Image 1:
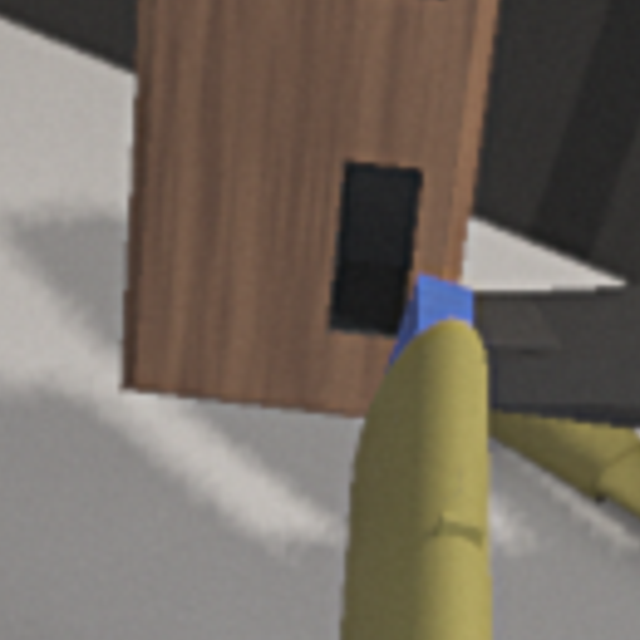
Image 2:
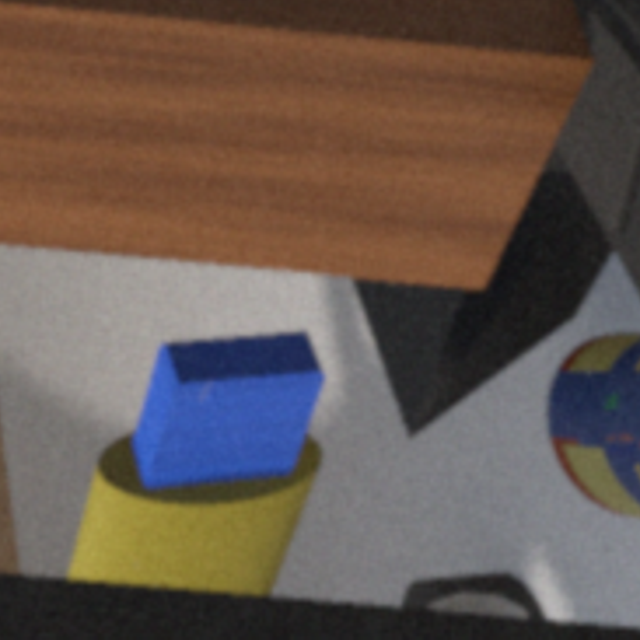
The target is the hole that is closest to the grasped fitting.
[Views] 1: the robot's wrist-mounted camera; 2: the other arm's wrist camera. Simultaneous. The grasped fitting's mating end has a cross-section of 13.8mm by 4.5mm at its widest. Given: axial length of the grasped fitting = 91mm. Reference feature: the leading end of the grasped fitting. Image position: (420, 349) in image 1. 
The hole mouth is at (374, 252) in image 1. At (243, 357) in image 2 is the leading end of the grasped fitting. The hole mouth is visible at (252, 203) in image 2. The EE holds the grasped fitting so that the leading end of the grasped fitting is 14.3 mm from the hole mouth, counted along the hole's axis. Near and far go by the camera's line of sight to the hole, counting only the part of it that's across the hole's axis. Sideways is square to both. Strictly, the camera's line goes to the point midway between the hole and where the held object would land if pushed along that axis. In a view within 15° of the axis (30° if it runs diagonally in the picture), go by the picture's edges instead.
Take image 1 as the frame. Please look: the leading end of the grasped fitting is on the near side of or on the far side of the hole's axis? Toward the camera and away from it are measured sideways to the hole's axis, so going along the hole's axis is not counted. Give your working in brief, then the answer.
Image 1: tip at (420, 349), hole at (374, 252)
Image 2: tip at (243, 357), hole at (252, 203)
Let g be the gap along the axis, d the offset away from image 1's camera, and s the offset to the right in image 1
s ≈ 4.9 mm
In image 1 it looks 7.3 mm out along the axis: 0.41 g + 0.91 d - 0.02 s = 7.3
In image 2 it looks 12.5 mm out along the axis: 0.67 g - 0.28 d + 0.69 s = 12.5
Solving: g = 14.3 mm, d = 1.7 mm
Final answer: far side

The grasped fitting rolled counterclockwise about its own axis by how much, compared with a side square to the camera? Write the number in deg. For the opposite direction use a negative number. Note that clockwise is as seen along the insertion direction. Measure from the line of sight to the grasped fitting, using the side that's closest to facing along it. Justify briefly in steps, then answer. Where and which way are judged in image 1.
Across its tip, its midline runs from (395, 343) to (444, 356)
Square to the camera, that would run from (394, 349) to (445, 350)
So it's rolled about 16° clockwise
Final answer: -16

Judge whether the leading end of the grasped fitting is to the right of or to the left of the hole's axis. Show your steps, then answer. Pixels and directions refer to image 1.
Tip at (420, 349), hole at (374, 252)
Gap along the axis ≈ 14.3 mm
Pushed straight in, it lands at (428, 277)
Its miss has a component of 56.6 px right
Scale that way ≈ 11.45 px/mm
Offset = 56.6 / 11.45 = 4.9 mm
Final answer: right

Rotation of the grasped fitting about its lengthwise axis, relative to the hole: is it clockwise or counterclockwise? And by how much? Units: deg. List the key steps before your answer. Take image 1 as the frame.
Across its tip, its midline runs from (395, 343) to (444, 356)
Matched to the hole, that would run from (394, 347) to (445, 352)
So it's rolled about 11° clockwise
Final answer: clockwise, 11°

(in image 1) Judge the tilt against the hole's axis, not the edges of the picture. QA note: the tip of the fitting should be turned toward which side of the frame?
Right
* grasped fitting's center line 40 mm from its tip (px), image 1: (412, 612)
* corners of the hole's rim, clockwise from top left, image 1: (346, 163), (420, 172), (401, 337), (329, 329)
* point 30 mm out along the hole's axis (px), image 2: (183, 407)
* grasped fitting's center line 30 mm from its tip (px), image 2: (181, 550)
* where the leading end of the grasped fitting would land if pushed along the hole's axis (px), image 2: (281, 254)
